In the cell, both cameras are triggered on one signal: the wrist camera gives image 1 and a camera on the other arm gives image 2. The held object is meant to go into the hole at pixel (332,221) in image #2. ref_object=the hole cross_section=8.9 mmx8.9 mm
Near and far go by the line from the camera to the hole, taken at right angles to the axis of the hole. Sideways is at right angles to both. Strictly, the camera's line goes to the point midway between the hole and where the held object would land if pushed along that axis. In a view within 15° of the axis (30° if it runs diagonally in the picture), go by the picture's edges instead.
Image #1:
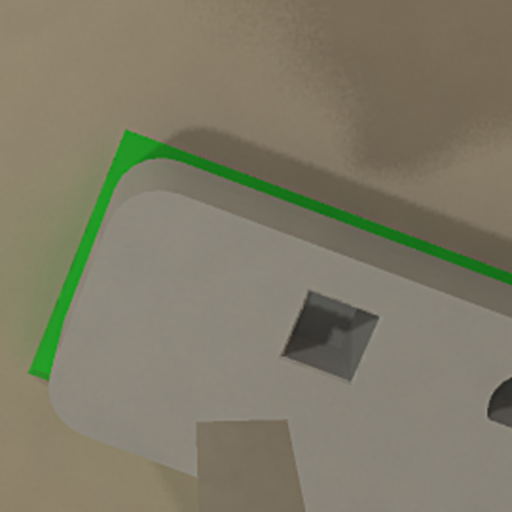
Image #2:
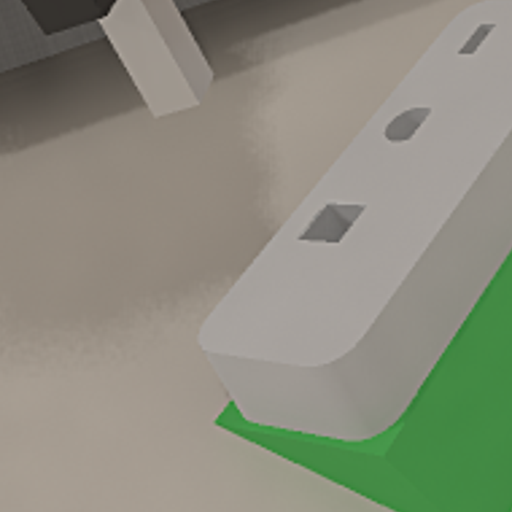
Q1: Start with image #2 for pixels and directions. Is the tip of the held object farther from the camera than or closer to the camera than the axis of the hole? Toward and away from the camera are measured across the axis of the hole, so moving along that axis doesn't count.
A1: closer
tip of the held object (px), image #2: (184, 96)
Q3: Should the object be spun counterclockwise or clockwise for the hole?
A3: Clockwise
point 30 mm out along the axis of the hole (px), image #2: (254, 77)
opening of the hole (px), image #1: (331, 337)
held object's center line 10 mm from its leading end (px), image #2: (154, 43)
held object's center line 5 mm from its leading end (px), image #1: (246, 494)
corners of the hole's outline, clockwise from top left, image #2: (327, 201), (366, 204), (337, 241), (298, 238)
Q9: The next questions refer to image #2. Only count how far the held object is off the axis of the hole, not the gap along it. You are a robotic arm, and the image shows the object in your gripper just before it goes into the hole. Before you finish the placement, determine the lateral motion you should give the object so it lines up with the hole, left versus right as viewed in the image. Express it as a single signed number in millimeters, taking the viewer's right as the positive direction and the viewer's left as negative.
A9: +10.7 mm
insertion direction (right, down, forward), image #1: [0.06, -0.17, 0.98]
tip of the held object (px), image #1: (243, 462)
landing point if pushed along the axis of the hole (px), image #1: (225, 300)
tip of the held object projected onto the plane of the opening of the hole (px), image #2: (288, 278)
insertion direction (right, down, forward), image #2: [0.39, 0.84, 0.37]
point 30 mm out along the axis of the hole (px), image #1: (375, 470)
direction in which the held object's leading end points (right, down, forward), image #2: [0.39, 0.84, 0.37]
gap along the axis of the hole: 3.69 cm
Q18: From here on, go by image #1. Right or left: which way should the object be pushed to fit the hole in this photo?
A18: It should be pushed to the right.
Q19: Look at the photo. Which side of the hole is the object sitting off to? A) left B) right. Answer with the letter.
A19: A
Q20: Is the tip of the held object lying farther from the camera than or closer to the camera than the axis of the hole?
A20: closer
